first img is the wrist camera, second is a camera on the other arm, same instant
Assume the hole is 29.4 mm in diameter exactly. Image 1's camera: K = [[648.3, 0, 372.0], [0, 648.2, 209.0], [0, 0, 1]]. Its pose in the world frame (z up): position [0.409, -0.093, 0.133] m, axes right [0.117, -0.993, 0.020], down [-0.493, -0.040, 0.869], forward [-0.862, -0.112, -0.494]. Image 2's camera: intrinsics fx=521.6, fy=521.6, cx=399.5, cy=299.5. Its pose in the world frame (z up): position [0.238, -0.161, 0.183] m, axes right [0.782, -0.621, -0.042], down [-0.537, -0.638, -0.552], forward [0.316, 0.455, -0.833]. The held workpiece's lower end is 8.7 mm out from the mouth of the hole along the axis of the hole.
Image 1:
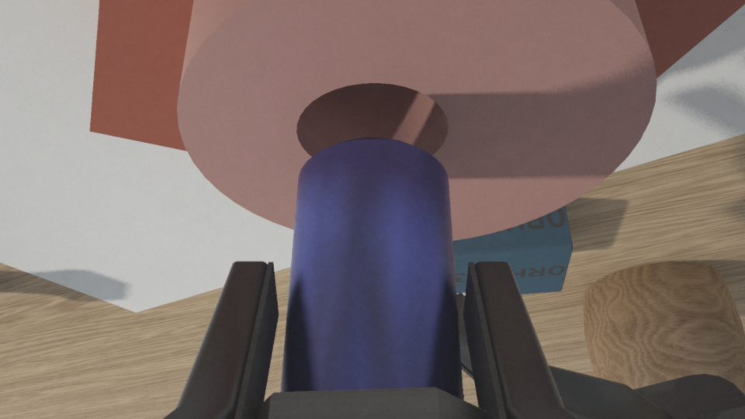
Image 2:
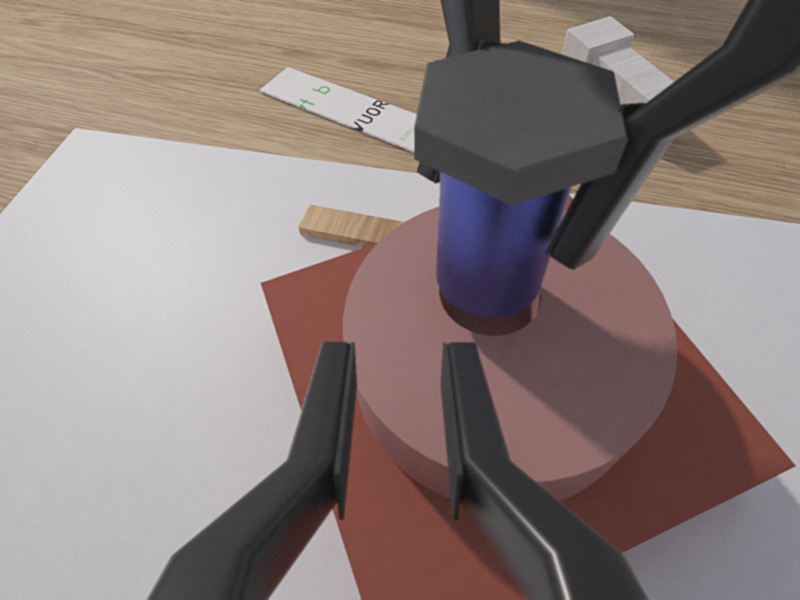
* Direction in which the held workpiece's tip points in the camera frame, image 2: [0.03, 0.60, 0.80]
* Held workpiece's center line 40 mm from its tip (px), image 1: [371, 384]
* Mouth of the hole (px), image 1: [372, 133]
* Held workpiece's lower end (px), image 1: [373, 177]
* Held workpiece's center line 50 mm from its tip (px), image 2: [515, 117]
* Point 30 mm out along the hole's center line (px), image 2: [502, 220]
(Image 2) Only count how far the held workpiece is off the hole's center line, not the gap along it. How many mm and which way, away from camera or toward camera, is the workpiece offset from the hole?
2.0 mm toward the camera.
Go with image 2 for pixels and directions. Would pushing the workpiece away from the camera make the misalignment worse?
No
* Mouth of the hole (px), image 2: [490, 291]
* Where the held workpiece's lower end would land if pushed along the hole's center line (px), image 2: [484, 296]
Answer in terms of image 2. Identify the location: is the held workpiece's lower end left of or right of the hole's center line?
Left
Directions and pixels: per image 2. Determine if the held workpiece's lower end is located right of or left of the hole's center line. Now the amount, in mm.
Left, 1.2 mm
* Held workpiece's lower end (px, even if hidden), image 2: [487, 278]
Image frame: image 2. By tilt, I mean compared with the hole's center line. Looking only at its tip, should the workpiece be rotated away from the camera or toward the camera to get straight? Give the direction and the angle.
Away from the camera, 3°
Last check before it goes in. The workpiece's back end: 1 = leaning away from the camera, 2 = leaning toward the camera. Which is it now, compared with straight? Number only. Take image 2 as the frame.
1
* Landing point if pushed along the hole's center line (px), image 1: [372, 140]
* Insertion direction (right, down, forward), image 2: [0.04, 0.55, 0.83]
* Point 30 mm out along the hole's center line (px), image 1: [376, 274]
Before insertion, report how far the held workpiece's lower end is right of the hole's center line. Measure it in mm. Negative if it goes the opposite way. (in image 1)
-0.1
